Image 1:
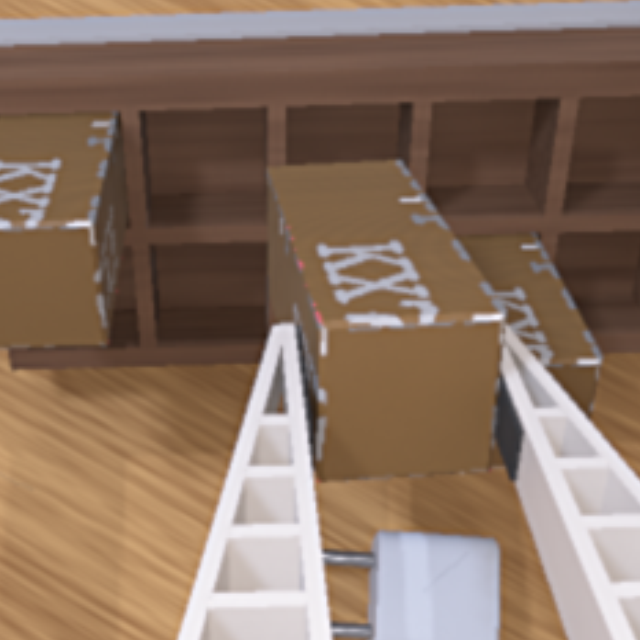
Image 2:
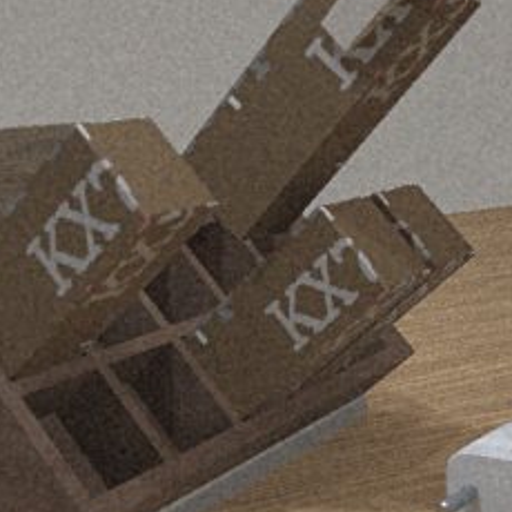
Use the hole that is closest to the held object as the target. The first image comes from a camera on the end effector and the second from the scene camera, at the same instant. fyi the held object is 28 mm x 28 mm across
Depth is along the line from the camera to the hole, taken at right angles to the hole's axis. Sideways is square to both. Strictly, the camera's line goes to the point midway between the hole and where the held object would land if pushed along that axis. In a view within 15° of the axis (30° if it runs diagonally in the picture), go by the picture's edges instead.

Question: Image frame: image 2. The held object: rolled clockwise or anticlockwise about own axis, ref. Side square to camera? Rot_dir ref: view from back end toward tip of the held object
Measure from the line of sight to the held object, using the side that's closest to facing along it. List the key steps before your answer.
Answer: Across its tip, its midline runs from [196, 171] to [259, 236]
Square to the camera, that would run from [190, 173] to [264, 233]
So it's rolled about 19° clockwise
Final answer: clockwise

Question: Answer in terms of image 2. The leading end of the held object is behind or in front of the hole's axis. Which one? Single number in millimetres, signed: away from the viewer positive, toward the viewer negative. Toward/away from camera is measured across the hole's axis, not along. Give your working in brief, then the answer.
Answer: Image 2: tip at [227, 203], hole at [169, 277]
Image 1: tip at [332, 226], hole at [347, 165]
Let g be the gap along the axis, d the offset away from image 2's camera, and s the offset to the right in image 2
s ≈ -2.2 mm
In image 2 it looks 25.8 mm out along the axis: 0.85 g + 0.52 d = 25.8
In image 1 it looks -6.3 mm across the axis (right is positive): 1.0 d + 0.04 s = -6.3
Solving: g = 34.2 mm, d = -6.2 mm
Final answer: -6.2

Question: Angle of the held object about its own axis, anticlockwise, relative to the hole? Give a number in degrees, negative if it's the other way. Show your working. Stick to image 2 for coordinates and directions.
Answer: Across its tip, its midline runs from [196, 171] to [259, 236]
Matched to the hole, that would run from [196, 171] to [259, 236]
So it's rolled about 0°
Final answer: 0

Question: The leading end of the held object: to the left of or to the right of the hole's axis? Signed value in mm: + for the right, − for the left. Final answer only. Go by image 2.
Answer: -2.2

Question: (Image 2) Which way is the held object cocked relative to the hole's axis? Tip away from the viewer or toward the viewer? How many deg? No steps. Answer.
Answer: 5° toward

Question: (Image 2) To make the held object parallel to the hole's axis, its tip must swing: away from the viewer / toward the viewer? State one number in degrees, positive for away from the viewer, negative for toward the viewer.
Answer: 5

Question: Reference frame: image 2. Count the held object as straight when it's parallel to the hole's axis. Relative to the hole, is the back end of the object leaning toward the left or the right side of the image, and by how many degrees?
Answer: Toward the left side, 4 degrees

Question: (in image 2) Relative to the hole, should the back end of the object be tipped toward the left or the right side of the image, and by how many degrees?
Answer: Toward the right side, 4 degrees

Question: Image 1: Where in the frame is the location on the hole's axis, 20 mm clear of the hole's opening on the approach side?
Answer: [356, 199]

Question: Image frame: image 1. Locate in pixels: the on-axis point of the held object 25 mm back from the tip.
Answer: [351, 269]

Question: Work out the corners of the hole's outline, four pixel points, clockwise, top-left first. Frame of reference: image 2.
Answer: [110, 246], [167, 232], [225, 306], [170, 326]

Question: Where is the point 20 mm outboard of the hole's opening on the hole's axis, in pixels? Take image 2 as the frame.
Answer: [209, 233]

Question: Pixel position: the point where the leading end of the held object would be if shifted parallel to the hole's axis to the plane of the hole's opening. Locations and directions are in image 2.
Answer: [156, 280]

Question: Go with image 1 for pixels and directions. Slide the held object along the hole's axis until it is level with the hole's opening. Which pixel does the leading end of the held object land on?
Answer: [320, 165]

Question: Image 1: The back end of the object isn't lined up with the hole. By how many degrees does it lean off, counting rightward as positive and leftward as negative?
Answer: +5°

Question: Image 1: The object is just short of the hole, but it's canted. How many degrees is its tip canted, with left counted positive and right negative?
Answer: +5°
